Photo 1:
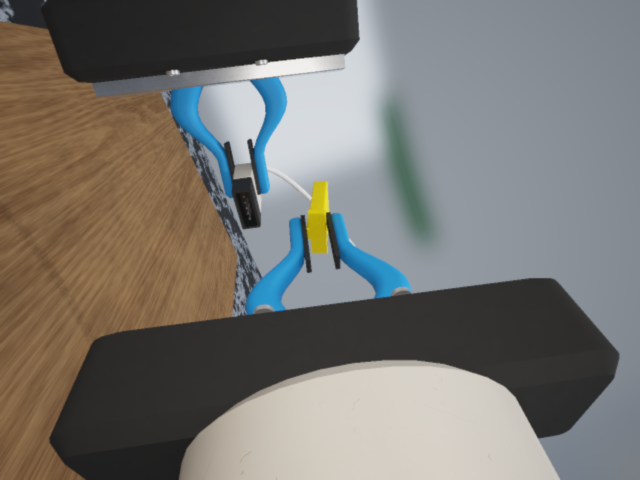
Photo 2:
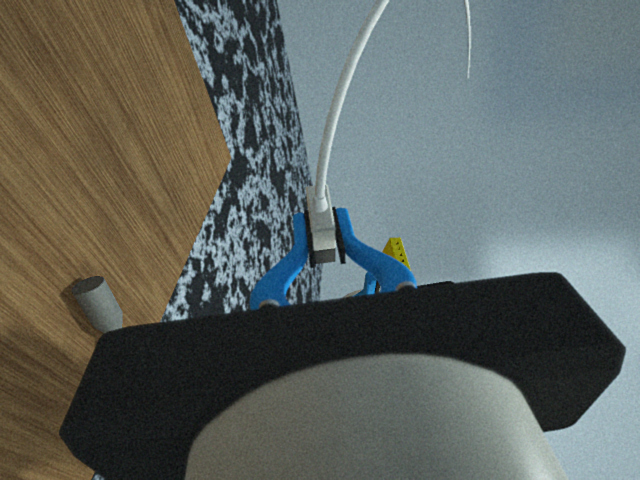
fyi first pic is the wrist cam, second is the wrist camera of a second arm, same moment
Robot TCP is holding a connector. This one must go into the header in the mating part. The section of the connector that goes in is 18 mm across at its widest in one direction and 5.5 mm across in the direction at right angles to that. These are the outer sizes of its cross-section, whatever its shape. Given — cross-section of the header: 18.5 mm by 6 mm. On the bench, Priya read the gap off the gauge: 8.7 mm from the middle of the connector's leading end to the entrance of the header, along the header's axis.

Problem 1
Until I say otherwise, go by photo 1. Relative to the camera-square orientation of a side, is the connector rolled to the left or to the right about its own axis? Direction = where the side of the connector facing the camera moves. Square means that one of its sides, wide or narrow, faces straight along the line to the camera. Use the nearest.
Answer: Left
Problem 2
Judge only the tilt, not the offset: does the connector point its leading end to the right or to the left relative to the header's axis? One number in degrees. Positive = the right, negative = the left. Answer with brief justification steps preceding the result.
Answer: Leading end at (321, 199)
20 mm back along its center line: (318, 229)
If it were straight, that would be at (327, 229)
The difference has a component of 9.2 px to the left
At about 2.64 px/mm, that's 9.2 / 2.64 = 3.5 mm
Its back end leans asin(3.5 / 20) = 10° that way, so its leading end points to the right
Answer: 10
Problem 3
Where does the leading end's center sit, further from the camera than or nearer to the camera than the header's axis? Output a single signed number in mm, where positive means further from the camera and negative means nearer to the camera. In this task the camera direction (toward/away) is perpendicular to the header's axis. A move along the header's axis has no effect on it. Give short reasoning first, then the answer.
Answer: Photo 1: leading end at (321, 199), header at (246, 210)
Photo 2: leading end at (400, 254), header at (322, 241)
Let g be the gap along the axis, d the offset away from photo 1's camera, and s the offset to the right in photo 1
s ≈ 32.3 mm
In photo 1 it looks -7.3 mm out along the axis: 0.58 g + 0.8 d - 0.14 s = -7.3
In photo 2 it looks 8.0 mm out along the axis: 0.53 g - 0.84 d - 0.15 s = 8.0
Solving: g = 8.7 mm, d = -9.8 mm
Answer: -9.8
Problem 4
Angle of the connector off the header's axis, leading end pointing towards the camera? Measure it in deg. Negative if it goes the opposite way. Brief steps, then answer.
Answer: If it were straight, the connector would be seen about 34° from end-on
It's seen about 35° from end-on
Its back end leans 35 - 34 = 1° further from the camera, so its leading end points nearer to the camera
Answer: 1
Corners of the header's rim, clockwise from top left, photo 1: (234, 193), (248, 191), (257, 225), (244, 227)
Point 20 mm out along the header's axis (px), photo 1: (244, 239)
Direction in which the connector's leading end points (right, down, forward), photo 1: [0.04, -0.67, 0.74]
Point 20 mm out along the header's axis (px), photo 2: (323, 263)
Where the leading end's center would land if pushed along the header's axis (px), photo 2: (403, 244)
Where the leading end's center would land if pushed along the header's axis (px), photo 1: (319, 188)
